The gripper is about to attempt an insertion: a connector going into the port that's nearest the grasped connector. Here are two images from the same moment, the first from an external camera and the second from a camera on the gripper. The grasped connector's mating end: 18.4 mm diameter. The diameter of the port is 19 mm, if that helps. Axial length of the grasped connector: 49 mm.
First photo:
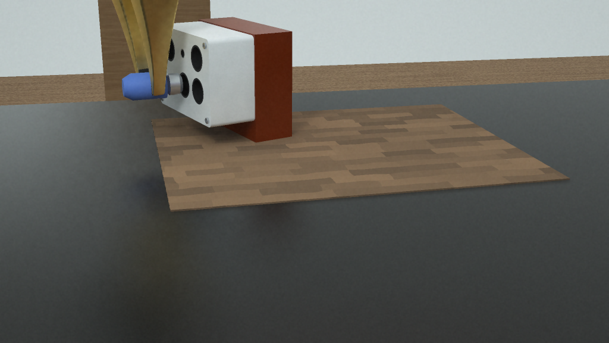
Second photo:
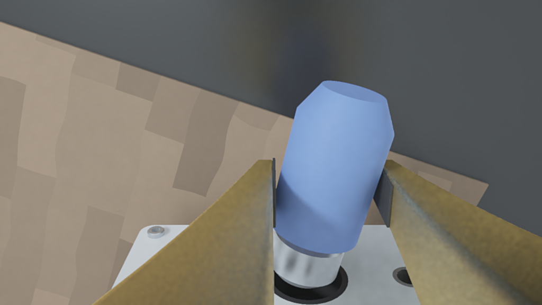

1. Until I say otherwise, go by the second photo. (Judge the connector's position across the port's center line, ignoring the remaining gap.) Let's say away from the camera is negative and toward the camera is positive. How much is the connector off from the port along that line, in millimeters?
+2.3 mm
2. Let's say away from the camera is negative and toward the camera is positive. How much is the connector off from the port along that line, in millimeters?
+2.3 mm
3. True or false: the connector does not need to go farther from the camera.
False
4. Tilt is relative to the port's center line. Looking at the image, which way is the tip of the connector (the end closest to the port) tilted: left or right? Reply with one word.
left
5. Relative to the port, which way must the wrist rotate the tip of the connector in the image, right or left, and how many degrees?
Right, 13 degrees
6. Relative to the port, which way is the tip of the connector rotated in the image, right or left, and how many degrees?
Left, 13 degrees
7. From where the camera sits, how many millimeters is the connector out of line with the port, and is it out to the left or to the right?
1.9 mm, to the left
